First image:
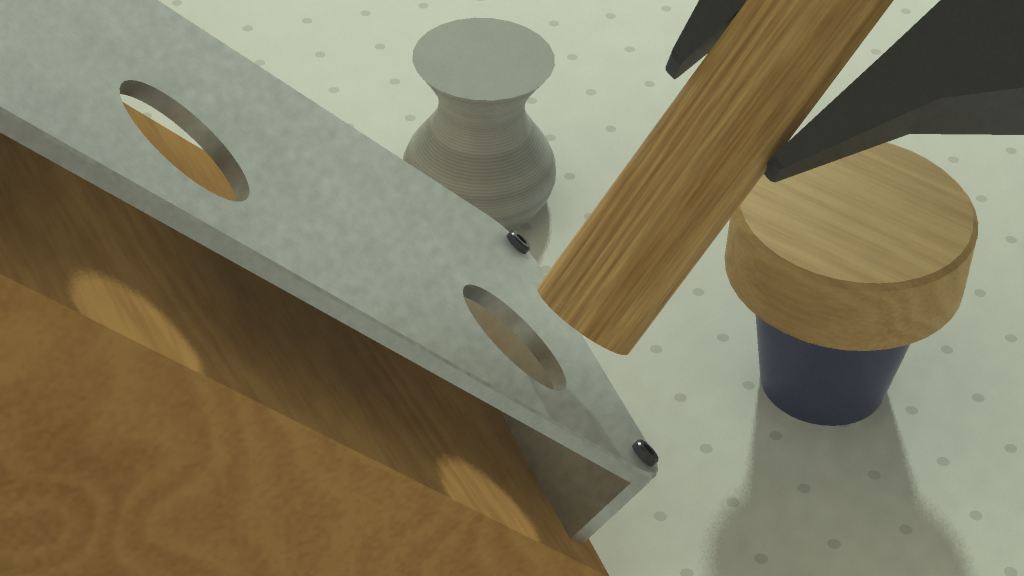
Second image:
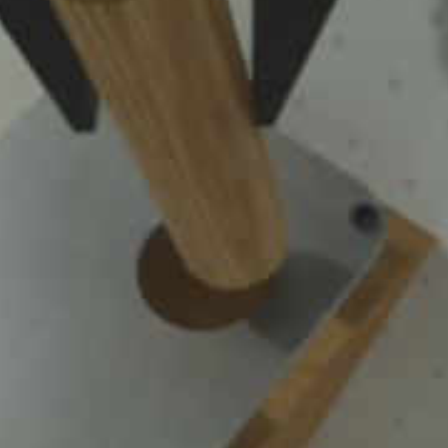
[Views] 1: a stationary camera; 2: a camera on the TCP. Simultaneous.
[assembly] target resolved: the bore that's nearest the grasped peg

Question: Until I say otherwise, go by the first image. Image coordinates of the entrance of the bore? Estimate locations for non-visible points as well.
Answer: (515, 337)
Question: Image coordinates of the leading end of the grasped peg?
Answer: (583, 319)
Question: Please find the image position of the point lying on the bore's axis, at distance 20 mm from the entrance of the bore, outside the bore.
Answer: (607, 247)
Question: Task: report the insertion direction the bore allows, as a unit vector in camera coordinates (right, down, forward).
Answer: [-0.69, 0.68, 0.25]
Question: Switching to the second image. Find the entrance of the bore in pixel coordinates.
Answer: (203, 268)
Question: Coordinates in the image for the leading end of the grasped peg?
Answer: (235, 237)
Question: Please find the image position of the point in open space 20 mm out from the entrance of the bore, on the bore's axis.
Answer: (198, 210)
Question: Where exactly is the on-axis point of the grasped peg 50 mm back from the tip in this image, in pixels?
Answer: (158, 42)
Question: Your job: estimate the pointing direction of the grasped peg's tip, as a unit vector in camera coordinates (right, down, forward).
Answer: [0.24, 0.32, 0.92]
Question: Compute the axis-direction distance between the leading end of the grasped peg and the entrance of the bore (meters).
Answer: 0.0096 m
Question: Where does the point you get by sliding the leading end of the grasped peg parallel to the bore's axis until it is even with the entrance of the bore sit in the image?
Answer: (235, 263)
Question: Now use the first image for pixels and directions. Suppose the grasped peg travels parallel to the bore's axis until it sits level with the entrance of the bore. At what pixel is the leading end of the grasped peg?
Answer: (539, 362)
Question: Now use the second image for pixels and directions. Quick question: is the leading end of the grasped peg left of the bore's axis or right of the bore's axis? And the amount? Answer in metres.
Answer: right, 0.0053 m
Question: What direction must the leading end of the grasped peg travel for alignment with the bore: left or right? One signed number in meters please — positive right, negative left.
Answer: -0.0053
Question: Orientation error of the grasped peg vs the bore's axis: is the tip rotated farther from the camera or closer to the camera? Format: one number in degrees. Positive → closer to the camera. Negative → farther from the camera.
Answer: 0
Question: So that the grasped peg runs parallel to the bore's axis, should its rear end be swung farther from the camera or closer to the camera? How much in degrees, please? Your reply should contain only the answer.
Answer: 0 degrees
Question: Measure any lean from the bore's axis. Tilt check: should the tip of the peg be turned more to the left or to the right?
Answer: left
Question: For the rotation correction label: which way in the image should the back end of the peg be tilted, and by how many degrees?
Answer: Right, 9°
